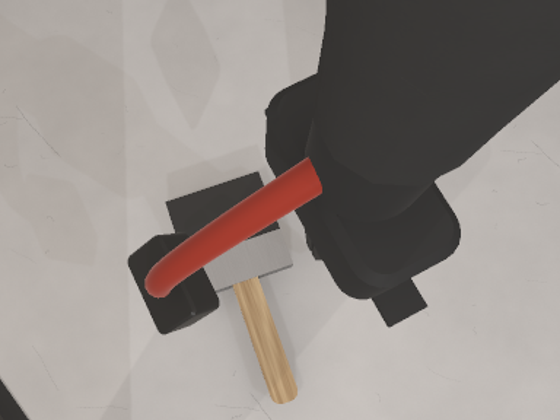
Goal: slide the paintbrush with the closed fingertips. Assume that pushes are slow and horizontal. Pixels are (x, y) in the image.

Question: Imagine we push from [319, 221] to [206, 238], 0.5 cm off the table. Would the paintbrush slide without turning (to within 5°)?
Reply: No
